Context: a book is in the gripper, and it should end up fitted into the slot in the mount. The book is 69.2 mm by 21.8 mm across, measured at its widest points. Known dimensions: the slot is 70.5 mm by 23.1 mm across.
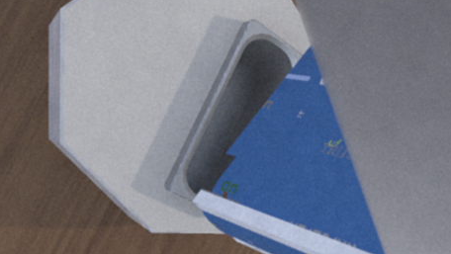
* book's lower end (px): [284, 131]
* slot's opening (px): [242, 121]
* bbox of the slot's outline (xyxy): [188, 38, 293, 203]
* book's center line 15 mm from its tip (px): [320, 139]
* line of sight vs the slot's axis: 21°
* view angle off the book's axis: 41°
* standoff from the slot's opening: 69.6 mm
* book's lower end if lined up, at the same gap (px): [327, 123]
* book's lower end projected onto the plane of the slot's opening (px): [207, 127]
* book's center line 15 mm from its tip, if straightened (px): [308, 133]
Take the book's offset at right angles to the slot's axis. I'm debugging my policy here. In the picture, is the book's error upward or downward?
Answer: Downward
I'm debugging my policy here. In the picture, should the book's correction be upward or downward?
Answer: Upward
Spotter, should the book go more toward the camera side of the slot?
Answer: No
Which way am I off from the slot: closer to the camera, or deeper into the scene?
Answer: Closer to the camera.
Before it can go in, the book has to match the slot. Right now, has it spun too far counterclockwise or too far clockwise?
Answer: clockwise
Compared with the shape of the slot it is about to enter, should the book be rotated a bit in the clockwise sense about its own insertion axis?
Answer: No
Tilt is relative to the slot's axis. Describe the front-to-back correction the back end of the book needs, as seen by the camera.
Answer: Leaning toward the camera
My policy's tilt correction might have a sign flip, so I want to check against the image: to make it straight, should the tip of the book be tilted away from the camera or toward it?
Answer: The tip should be tilted away from the camera.
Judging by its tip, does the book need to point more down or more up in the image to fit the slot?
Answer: down
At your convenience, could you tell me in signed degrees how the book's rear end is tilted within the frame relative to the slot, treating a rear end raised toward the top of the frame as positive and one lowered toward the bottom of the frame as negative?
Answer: -7°
